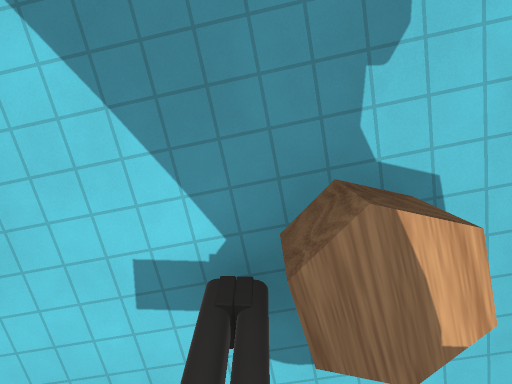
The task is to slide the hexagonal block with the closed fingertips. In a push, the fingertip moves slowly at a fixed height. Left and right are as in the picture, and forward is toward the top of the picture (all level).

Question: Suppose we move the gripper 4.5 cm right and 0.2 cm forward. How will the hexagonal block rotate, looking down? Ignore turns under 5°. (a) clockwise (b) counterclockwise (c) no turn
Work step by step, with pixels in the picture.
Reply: The push goes from (237, 297) to (336, 294).
In the picture, it goes mostly right.
The center of mass is at (369, 271). Projected to the push's height, it's at (362, 262).
The push's line passes below the center of mass.
Pushing right, below the center of mass, turns it counterclockwise.
Answer: b

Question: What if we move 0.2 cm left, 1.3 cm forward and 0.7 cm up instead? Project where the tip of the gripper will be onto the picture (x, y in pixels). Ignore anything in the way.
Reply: (231, 280)
